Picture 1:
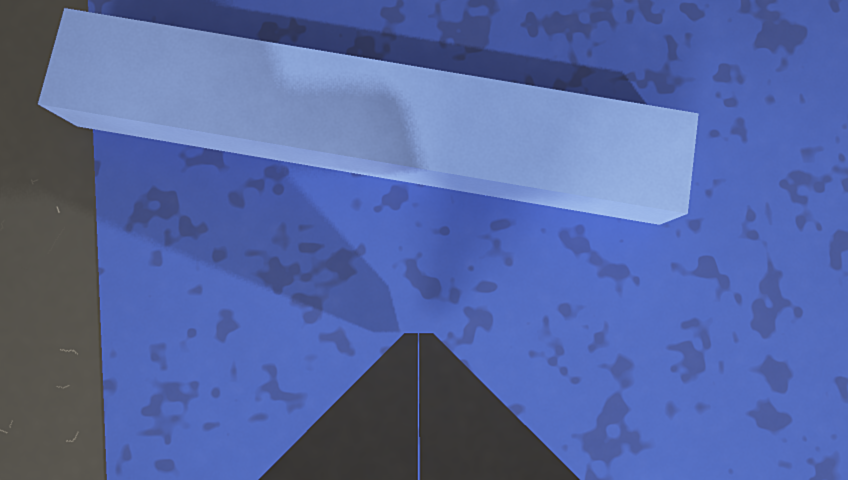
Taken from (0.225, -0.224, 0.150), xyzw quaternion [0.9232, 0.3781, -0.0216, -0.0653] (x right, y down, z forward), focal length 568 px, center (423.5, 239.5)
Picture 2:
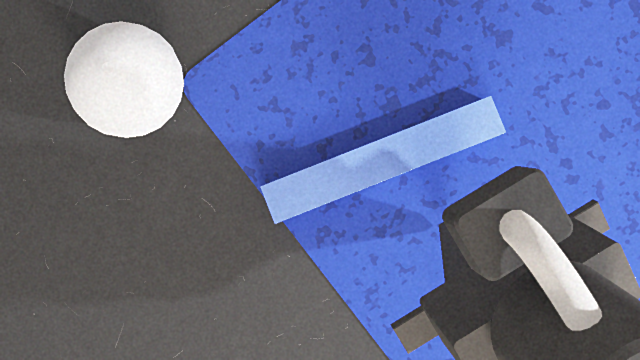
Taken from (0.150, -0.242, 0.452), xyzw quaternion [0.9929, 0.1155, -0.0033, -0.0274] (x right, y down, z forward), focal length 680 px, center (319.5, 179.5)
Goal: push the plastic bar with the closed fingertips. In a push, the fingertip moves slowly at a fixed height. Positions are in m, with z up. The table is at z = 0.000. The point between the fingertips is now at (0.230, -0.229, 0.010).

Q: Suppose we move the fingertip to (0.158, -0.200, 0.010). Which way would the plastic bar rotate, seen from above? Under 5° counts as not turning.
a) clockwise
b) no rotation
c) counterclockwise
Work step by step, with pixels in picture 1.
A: The push goes from (418, 348) to (299, 69).
In picture 1, it goes mostly up.
The center of mass is at (372, 120).
The push's line passes left of the center of mass.
Pushing up, left of the center of mass, turns it clockwise.
Answer: a
